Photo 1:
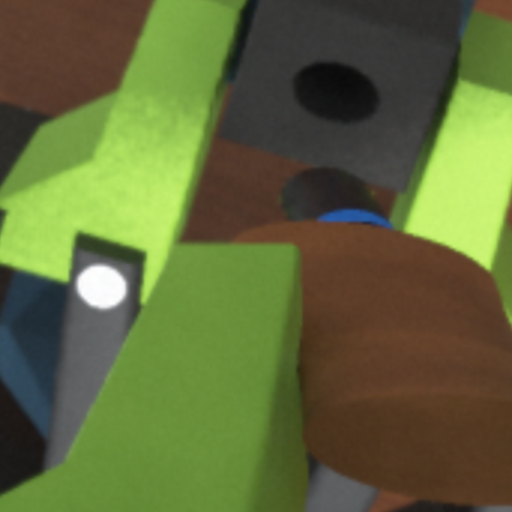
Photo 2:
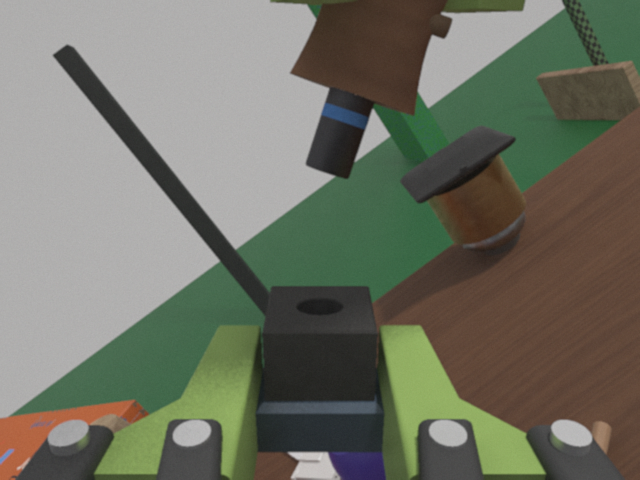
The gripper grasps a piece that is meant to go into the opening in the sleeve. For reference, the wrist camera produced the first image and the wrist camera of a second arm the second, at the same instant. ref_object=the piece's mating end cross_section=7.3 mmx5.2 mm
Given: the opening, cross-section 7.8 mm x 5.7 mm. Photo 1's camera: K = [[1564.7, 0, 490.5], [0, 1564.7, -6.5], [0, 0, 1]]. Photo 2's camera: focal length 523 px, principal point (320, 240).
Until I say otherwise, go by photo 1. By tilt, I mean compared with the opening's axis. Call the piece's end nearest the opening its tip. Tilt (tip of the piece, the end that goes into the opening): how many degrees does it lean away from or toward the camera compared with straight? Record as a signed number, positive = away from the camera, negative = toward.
8°
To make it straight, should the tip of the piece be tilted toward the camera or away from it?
The tip should be tilted 8° toward the camera.
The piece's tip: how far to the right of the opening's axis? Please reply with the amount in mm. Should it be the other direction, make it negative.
1.2
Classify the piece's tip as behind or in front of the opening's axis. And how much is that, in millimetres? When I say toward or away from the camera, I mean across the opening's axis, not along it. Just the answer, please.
In front, 2.2 mm
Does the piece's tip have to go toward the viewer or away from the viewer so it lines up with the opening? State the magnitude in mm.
Away, 2.2 mm
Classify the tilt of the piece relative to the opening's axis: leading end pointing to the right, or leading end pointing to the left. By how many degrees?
Left, 19°
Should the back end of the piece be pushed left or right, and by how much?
Left, 19°
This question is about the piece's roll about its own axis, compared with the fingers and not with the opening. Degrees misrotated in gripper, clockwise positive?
+19°
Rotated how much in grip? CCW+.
-19°
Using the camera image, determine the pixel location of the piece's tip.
(325, 197)
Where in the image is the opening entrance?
(336, 93)
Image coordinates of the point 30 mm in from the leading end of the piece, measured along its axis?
(444, 406)
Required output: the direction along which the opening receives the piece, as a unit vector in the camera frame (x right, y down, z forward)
[0.02, -0.36, 0.93]
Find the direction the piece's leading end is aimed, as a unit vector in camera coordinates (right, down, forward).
[-0.33, -0.30, 0.90]
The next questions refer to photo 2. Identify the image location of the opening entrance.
(320, 306)
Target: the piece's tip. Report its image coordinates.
(326, 172)
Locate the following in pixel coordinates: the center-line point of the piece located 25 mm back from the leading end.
(379, 11)
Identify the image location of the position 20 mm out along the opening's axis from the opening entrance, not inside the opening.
(320, 193)
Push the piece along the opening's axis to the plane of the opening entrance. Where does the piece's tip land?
(326, 299)
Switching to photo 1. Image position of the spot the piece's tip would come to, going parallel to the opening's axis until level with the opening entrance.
(354, 75)
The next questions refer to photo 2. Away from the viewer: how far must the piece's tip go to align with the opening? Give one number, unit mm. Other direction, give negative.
-2.3
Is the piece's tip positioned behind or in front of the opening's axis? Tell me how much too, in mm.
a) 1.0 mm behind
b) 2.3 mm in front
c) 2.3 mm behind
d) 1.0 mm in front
c
